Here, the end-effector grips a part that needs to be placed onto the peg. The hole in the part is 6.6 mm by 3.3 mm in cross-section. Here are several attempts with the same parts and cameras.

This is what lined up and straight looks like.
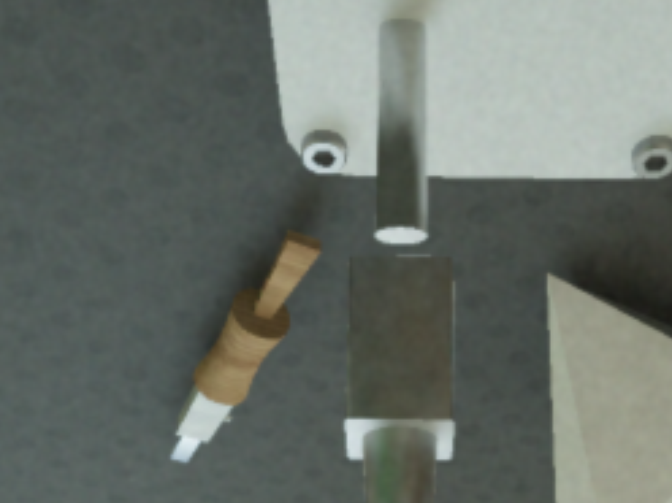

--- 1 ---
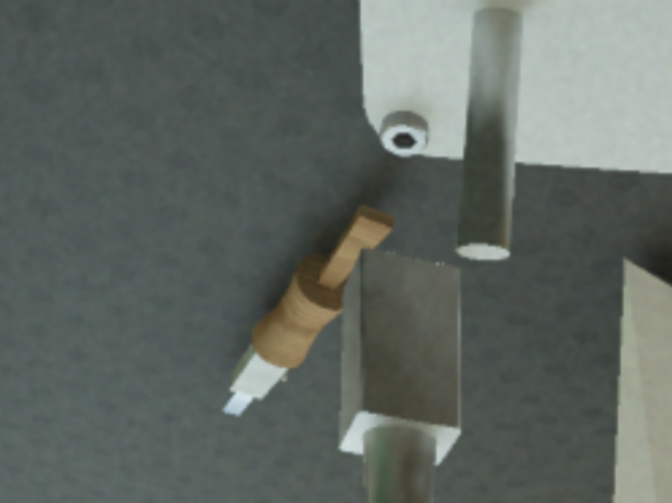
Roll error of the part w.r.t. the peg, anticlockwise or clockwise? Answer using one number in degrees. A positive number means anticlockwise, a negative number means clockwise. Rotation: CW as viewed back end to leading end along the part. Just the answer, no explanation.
-17

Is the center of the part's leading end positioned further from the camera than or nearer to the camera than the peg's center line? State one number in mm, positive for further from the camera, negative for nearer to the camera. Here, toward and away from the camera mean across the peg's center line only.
4

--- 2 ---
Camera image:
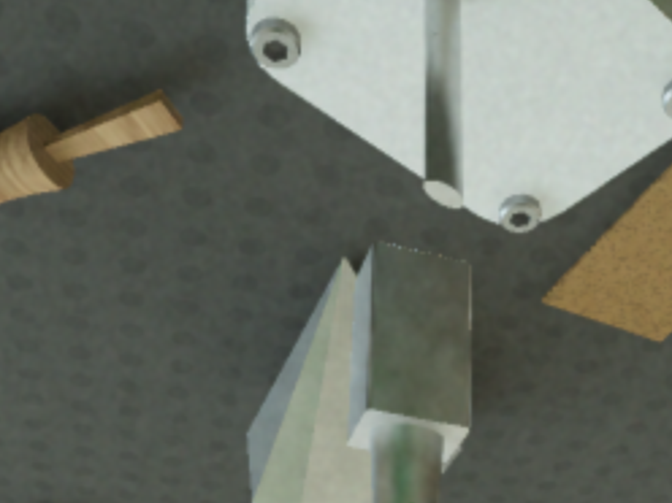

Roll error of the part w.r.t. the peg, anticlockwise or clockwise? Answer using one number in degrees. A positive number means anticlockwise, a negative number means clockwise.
24

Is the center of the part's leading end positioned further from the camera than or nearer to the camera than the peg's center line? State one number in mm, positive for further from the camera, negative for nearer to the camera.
1

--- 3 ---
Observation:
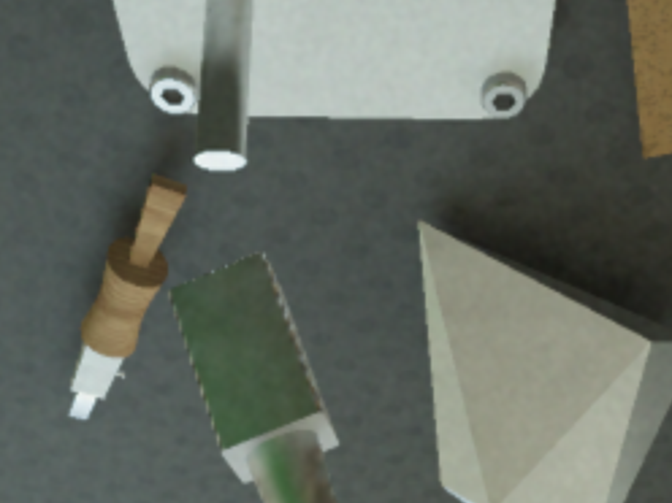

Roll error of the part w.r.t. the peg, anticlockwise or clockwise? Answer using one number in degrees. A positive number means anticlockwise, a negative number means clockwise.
10

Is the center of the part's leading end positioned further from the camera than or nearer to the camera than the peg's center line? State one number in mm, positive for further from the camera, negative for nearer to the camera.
0

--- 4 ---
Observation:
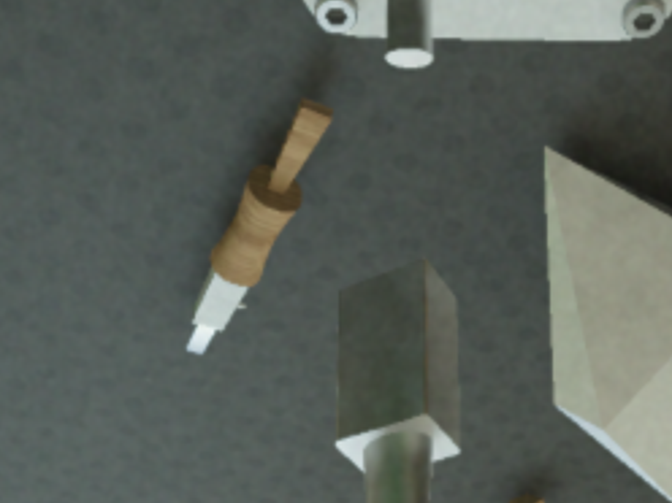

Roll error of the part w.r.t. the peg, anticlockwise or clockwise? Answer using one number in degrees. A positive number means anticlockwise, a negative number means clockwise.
29

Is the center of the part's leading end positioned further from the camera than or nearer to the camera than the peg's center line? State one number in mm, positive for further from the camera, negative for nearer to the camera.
-1

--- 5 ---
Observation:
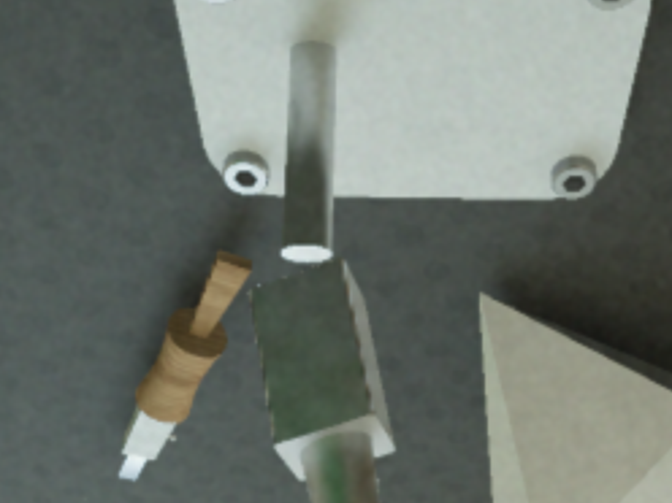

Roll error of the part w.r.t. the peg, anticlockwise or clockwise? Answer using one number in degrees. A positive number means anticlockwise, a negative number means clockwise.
16

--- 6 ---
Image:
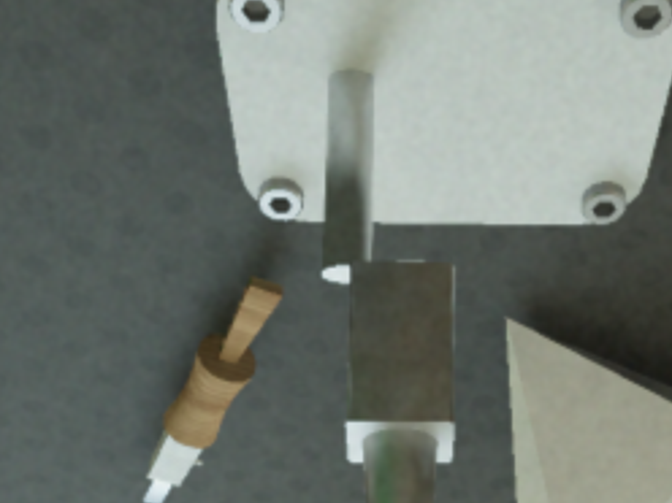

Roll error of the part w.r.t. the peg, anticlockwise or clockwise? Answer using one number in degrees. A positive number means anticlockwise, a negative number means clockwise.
0

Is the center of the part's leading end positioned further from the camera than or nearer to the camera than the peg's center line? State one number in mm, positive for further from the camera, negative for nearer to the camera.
-3

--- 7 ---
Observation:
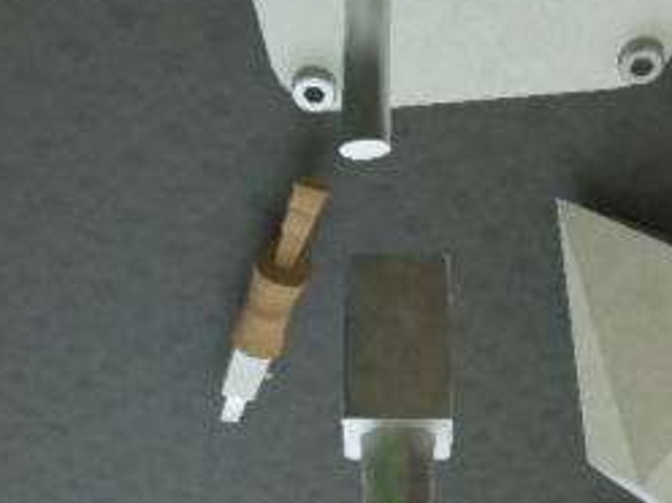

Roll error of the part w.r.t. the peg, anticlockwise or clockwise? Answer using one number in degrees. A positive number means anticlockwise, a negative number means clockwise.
-7

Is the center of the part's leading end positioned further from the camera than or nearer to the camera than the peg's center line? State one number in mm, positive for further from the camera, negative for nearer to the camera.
-1
